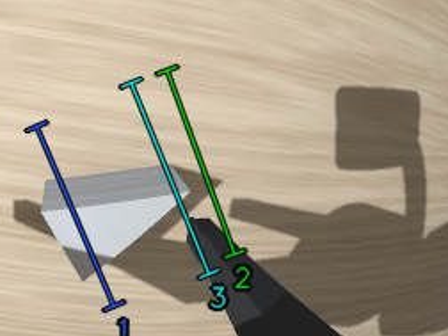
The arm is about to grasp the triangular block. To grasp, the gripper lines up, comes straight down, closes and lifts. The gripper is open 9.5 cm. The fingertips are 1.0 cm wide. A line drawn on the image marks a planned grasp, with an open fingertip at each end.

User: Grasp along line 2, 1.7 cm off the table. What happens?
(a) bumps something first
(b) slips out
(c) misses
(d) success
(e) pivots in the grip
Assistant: c
